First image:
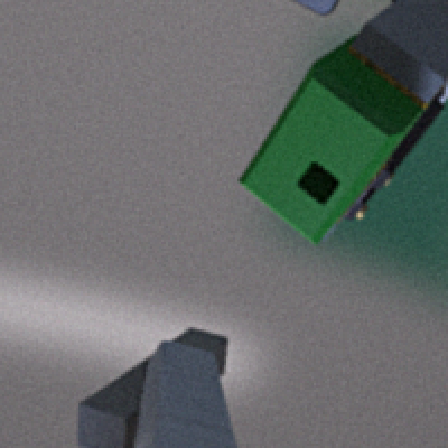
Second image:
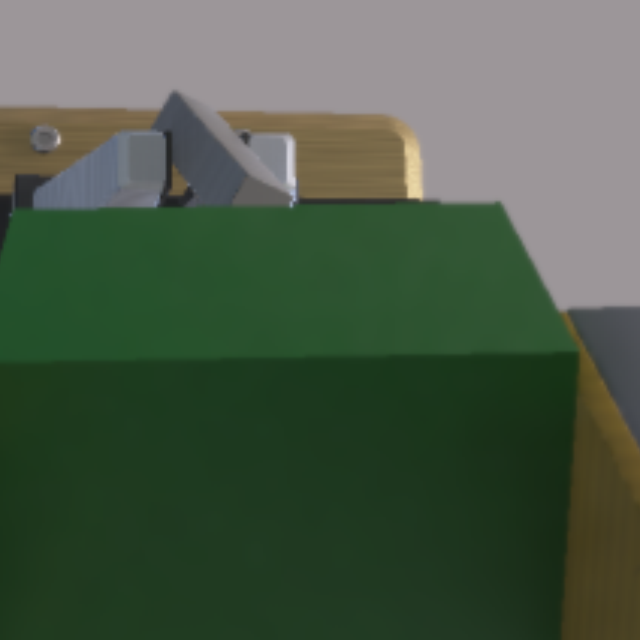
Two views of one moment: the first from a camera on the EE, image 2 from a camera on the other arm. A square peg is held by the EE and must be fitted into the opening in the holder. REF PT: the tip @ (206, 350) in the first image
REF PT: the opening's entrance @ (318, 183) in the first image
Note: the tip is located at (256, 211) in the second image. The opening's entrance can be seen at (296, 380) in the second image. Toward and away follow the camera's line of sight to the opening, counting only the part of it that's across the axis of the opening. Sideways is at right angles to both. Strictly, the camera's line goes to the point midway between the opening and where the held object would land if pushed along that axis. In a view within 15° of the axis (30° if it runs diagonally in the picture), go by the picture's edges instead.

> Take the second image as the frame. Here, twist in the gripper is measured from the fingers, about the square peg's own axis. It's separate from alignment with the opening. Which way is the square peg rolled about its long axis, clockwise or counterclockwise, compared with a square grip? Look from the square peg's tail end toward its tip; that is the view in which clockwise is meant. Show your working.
Across its tip, its midline runs from (241, 236) to (271, 185)
Square in the fingers, that would run from (254, 238) to (259, 183)
So it's rolled about 27° counterclockwise
Final answer: counterclockwise
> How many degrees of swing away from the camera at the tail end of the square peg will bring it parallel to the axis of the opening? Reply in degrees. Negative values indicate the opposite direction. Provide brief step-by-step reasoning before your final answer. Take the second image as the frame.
Tip at (256, 211)
30 mm back along its center line: (185, 125)
If it were straight, that would be at (247, 131)
The difference has a component of 16.8 px toward the camera
At about 7.08 px/mm, that's 16.8 / 7.08 = 2.4 mm
Its tail end leans asin(2.4 / 30) = 5° that way, so its tip points away from the camera
Final answer: 5
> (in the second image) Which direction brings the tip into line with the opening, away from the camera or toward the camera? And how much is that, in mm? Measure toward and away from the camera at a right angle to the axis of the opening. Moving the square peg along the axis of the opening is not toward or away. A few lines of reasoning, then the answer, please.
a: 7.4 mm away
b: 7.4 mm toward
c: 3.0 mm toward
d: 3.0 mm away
The second image: tip at (256, 211), opening at (296, 380)
The first image: tip at (206, 350), opening at (318, 183)
Let g be the gap along the axis, d the offset away from the second image's camera, and s the offset to the right in the second image
s ≈ -1.7 mm
In the second image it looks 20.0 mm out along the axis: 0.46 g - 0.89 d - 0.01 s = 20.0
In the first image it looks 31.5 mm out along the axis: 0.57 g - 0.01 d + 0.82 s = 31.5
Solving: g = 57.8 mm, d = 7.4 mm
Final answer: b
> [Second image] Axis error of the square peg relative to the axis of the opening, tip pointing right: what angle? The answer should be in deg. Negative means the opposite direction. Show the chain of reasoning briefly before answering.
Tip at (256, 211)
30 mm back along its center line: (185, 125)
If it were straight, that would be at (247, 131)
The difference has a component of 60.9 px left
At about 7.48 px/mm, that's 60.9 / 7.48 = 8.1 mm
Its tail end leans asin(8.1 / 30) = 16° that way, so its tip points right
Final answer: 16
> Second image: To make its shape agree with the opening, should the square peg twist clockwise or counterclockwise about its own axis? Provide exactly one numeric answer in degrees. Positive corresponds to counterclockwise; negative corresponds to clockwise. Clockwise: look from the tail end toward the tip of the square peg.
-31
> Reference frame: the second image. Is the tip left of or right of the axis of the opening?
left
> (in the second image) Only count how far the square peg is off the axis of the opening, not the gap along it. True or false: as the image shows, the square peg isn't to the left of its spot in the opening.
False
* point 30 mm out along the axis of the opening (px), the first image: (253, 245)
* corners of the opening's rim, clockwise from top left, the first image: (312, 159), (341, 182), (323, 206), (295, 184)
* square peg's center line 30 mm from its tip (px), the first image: (106, 428)
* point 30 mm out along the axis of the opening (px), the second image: (276, 241)
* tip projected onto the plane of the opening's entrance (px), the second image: (286, 463)
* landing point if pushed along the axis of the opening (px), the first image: (346, 201)
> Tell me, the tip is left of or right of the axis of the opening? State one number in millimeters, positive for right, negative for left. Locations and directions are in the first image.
7.4
